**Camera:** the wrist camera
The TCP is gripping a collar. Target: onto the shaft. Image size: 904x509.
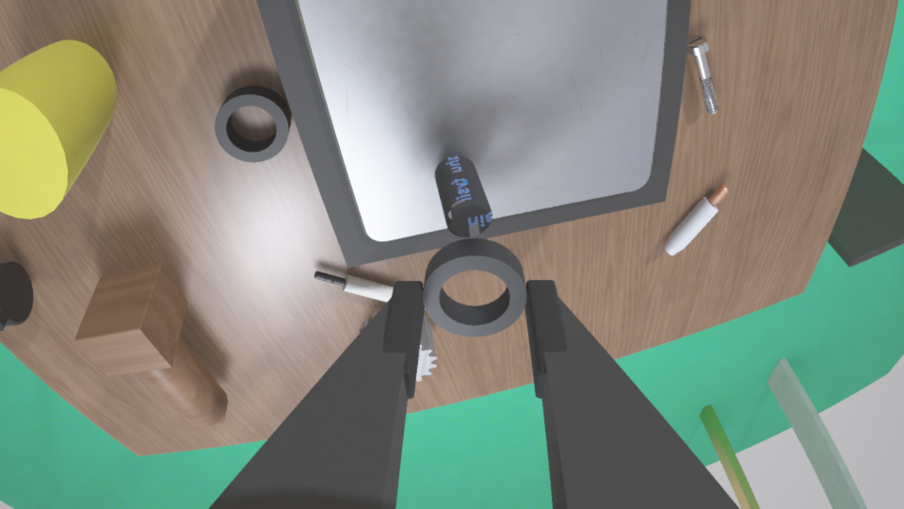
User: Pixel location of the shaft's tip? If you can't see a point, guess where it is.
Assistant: (470, 221)
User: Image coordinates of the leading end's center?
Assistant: (474, 279)
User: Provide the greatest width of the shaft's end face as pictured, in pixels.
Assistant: 40
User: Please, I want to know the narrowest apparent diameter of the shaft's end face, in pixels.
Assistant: 31
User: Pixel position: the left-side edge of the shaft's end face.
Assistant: (450, 227)
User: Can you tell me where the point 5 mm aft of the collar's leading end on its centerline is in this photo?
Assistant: (474, 291)
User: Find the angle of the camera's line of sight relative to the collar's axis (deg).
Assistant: 37
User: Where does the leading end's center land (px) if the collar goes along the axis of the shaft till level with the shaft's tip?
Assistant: (471, 268)
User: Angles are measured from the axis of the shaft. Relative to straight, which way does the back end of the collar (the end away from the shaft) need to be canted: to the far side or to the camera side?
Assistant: Far side
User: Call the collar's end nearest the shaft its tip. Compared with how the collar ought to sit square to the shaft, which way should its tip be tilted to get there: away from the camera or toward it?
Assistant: Toward it
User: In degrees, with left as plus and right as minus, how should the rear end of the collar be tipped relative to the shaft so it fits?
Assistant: -9°
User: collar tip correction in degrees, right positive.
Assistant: -9
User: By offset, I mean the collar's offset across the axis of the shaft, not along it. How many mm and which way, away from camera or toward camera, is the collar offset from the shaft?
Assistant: 15.9 mm away from the camera.
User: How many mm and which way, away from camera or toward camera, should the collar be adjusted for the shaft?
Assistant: 15.9 mm toward the camera.
